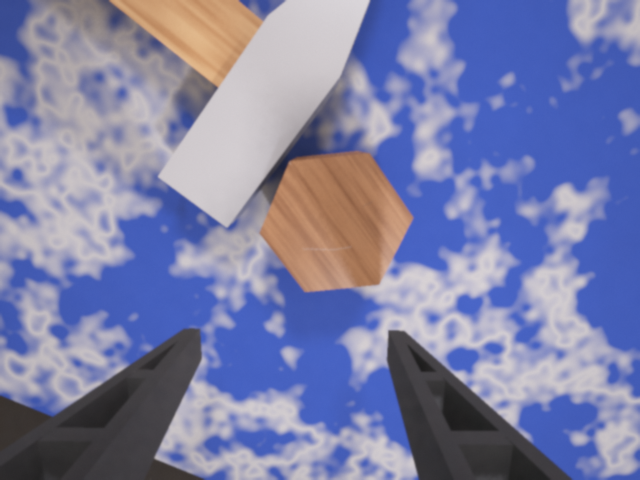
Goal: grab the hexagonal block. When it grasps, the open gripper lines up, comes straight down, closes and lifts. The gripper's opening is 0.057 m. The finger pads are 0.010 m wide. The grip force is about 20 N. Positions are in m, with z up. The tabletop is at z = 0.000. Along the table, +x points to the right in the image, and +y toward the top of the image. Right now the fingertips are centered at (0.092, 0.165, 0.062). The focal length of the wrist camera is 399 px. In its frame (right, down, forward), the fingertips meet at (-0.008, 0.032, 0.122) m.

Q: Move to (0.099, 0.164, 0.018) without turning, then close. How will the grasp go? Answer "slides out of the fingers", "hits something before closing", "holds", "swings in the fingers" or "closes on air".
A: closes on air
